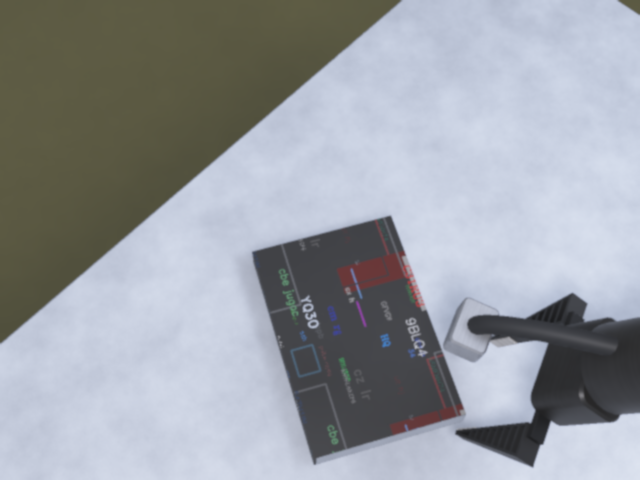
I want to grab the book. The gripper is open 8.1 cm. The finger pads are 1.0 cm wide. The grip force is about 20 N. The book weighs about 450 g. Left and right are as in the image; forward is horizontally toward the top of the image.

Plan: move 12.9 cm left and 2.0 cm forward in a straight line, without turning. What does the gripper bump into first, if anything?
Nothing
